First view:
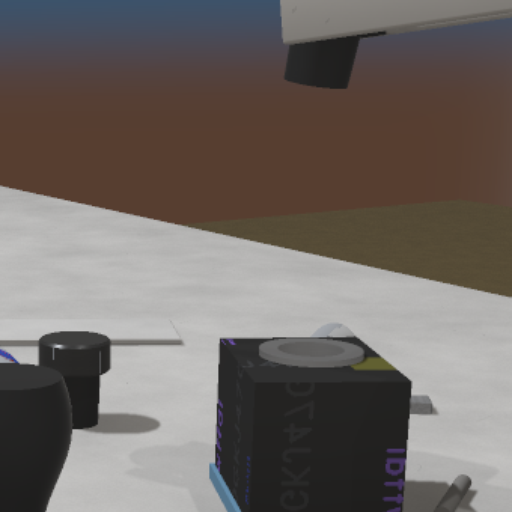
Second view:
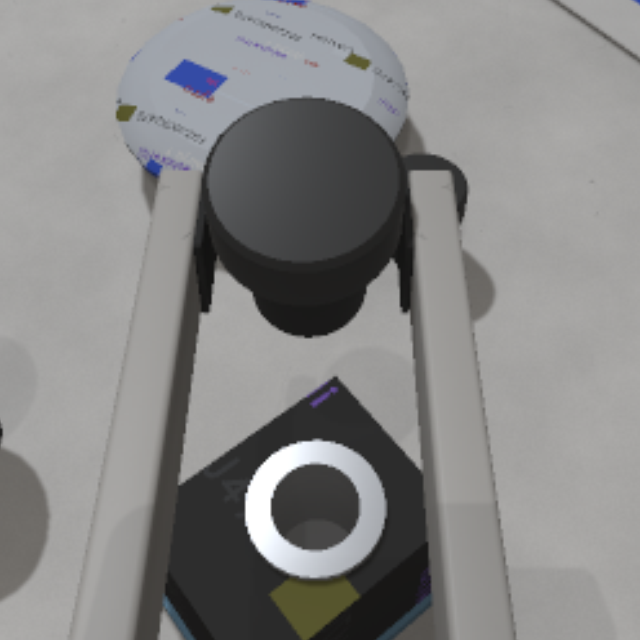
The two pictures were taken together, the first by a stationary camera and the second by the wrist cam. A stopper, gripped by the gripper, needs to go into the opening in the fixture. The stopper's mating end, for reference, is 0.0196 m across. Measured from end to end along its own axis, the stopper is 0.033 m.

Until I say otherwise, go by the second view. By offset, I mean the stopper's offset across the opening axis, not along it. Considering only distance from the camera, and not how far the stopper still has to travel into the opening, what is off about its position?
It is too far from the camera

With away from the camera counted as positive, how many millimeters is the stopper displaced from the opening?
3 mm

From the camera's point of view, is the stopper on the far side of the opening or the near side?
The far side

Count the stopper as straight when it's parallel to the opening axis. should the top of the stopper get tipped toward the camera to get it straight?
no

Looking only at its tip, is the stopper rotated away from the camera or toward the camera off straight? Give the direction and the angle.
Away from the camera, 10°

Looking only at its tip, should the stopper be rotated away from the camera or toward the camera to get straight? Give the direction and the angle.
Toward the camera, 10°
